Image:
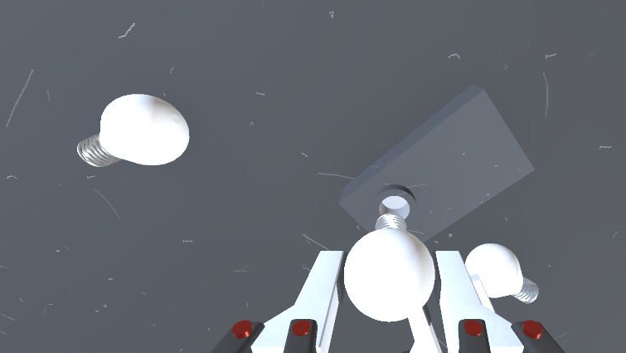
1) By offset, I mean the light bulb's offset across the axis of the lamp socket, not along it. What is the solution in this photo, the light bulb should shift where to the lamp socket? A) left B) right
B

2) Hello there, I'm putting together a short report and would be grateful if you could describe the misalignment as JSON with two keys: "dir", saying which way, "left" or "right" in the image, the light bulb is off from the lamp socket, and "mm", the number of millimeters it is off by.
{"dir": "left", "mm": 1.6}
